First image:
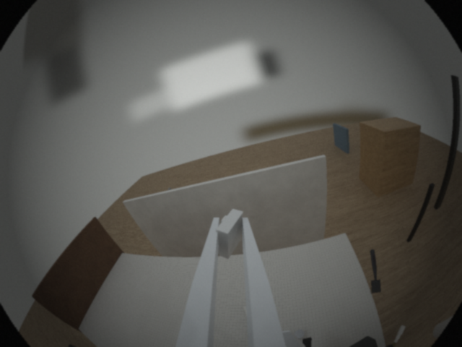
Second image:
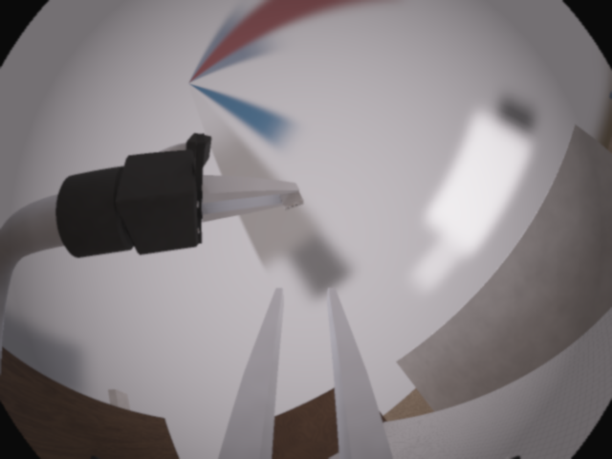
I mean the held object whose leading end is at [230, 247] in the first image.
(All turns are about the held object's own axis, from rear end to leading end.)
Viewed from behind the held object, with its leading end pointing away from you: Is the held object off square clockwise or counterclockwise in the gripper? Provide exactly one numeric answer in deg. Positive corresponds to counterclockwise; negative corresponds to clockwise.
-26.1
